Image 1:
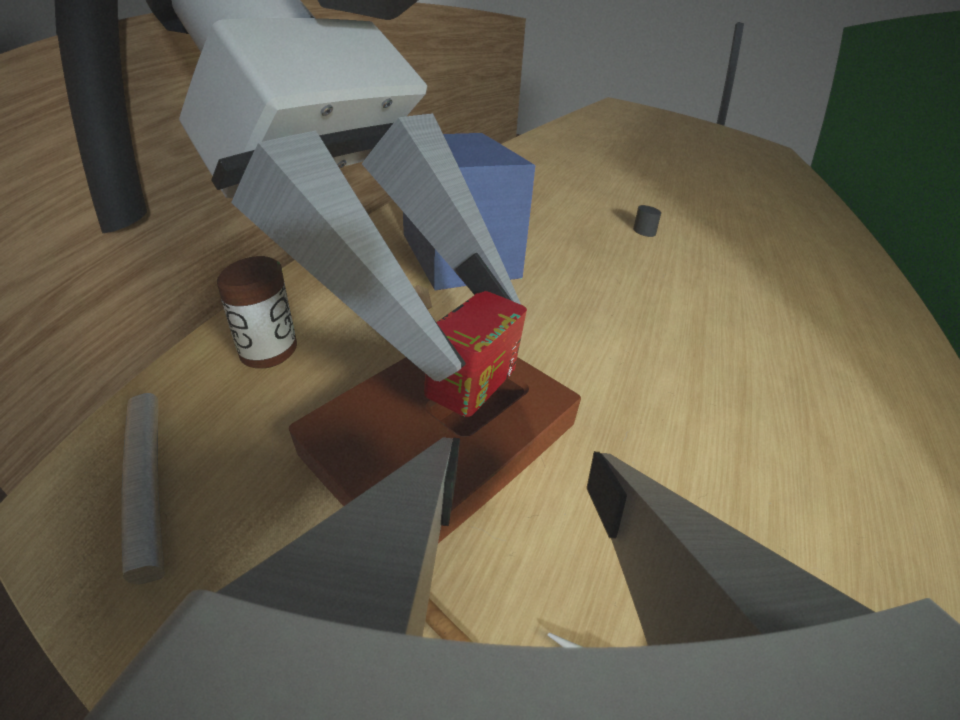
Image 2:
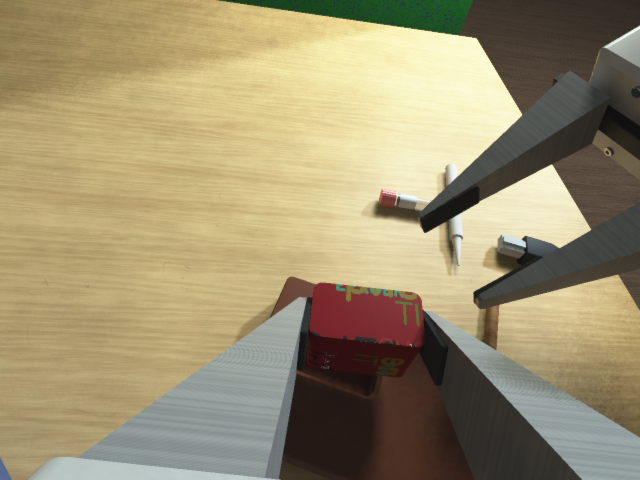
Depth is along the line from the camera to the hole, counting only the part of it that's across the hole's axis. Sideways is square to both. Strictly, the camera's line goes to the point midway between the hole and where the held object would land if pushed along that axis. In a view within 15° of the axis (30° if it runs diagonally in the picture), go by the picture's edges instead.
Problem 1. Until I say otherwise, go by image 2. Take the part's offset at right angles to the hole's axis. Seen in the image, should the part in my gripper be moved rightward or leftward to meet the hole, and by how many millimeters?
Leftward, 6.4 mm

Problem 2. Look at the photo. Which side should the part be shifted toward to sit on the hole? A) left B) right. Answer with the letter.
A

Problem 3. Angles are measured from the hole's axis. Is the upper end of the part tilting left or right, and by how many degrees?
Left, 5 degrees

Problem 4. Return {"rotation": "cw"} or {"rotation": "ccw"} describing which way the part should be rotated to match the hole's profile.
{"rotation": "cw"}

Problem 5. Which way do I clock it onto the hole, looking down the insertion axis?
Clockwise
